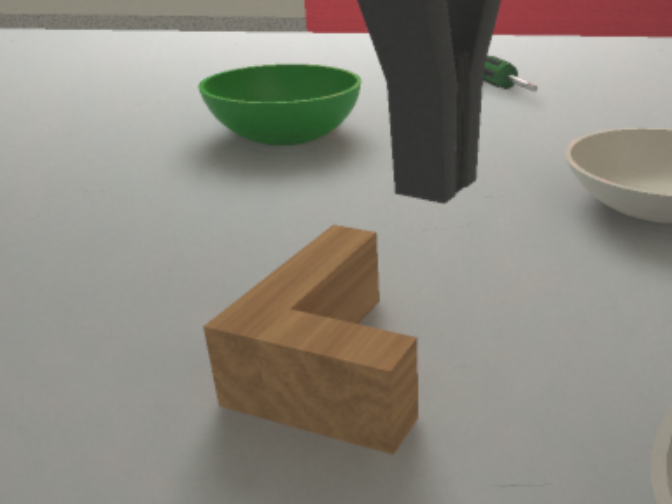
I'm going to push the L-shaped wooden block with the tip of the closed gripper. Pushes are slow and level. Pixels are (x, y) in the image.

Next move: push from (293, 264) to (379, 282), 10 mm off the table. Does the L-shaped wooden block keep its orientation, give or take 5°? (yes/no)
no
